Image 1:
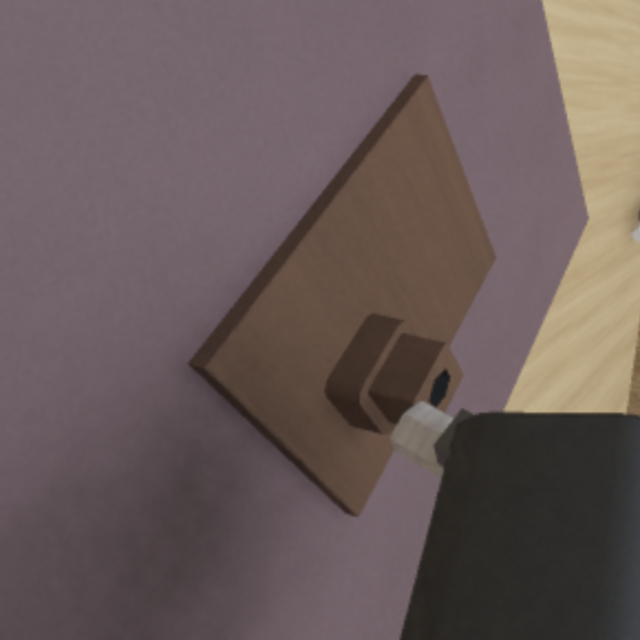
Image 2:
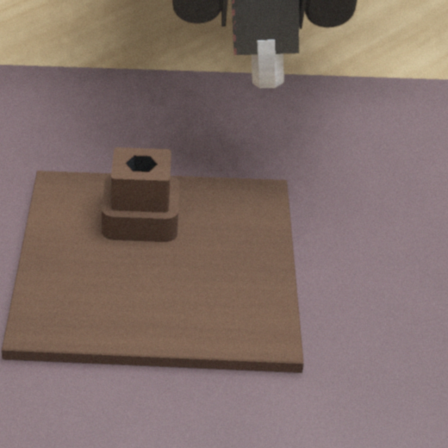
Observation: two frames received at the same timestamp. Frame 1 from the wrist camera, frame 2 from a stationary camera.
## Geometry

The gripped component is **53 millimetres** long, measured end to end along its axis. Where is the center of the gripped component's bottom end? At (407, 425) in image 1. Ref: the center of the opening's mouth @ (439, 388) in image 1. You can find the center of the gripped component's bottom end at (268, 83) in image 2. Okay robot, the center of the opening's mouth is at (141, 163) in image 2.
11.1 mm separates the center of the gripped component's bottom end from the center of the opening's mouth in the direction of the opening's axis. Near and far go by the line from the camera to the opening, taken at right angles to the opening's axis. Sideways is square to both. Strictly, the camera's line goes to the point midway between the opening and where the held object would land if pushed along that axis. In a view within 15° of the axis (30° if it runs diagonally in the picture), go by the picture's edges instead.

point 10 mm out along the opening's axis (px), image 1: (494, 401)
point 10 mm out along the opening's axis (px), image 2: (142, 123)
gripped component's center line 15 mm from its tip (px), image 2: (266, 13)
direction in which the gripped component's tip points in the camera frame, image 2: [0.09, 0.89, 0.46]
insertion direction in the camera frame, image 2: [0.00, 0.78, 0.63]
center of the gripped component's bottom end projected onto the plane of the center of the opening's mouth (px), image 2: (263, 127)
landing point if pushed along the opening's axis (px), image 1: (331, 405)

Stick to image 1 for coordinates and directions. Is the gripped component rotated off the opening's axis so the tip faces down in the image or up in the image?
up

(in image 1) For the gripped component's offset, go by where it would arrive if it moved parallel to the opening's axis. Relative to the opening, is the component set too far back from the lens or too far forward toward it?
Too far forward toward the lens, 29.1 mm.

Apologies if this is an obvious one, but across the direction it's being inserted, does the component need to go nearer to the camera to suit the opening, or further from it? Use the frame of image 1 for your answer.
further

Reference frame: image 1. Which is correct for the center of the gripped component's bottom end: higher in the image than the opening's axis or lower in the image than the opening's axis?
lower

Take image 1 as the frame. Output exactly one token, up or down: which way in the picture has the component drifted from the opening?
down

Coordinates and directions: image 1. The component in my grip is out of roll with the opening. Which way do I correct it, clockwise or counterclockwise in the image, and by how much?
Counterclockwise, by 6°.
